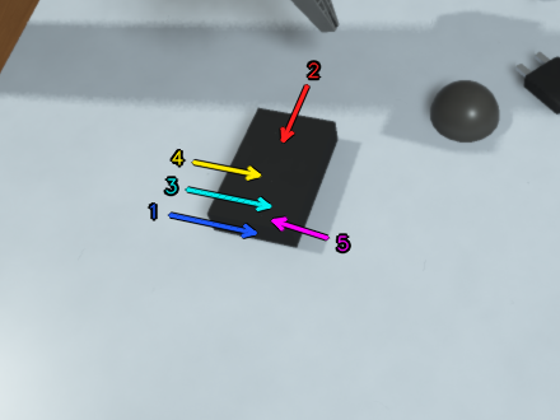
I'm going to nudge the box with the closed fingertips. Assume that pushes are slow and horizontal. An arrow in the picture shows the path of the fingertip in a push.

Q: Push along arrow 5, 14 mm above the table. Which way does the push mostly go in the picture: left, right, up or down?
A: left

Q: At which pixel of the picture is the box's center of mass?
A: (276, 174)

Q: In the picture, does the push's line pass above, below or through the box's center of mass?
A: Below it

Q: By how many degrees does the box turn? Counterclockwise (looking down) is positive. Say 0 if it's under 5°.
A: -22
